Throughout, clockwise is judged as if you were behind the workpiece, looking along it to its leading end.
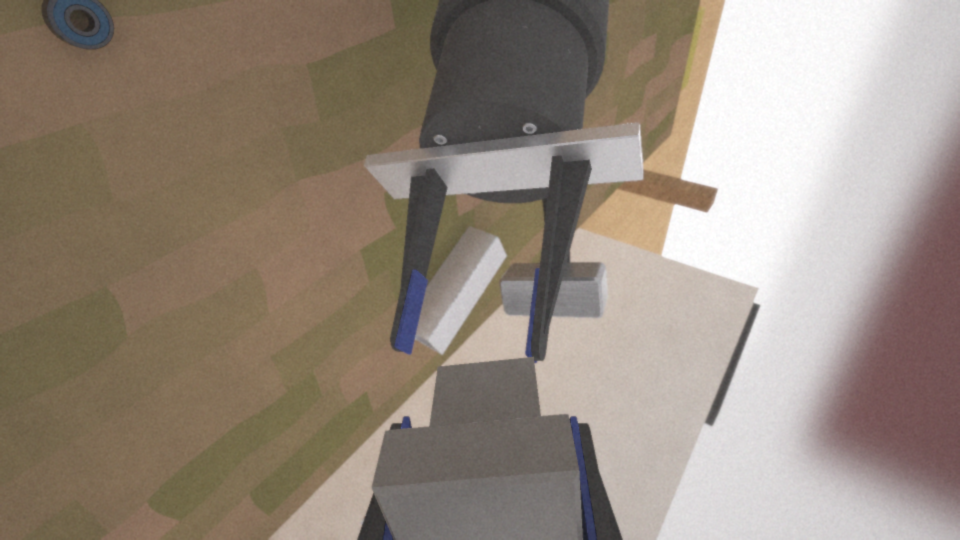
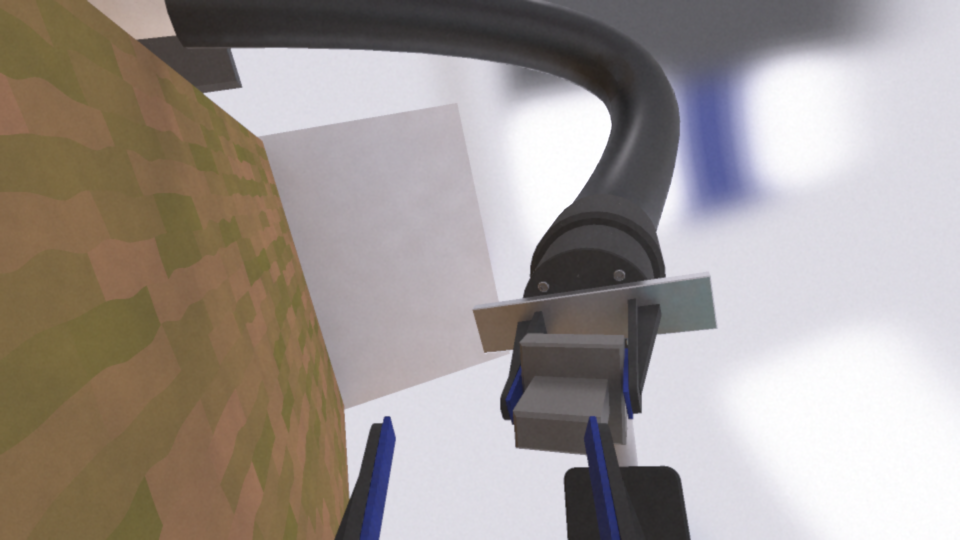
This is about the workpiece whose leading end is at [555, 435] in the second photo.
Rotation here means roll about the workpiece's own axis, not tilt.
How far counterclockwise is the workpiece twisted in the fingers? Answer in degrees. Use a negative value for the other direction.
8
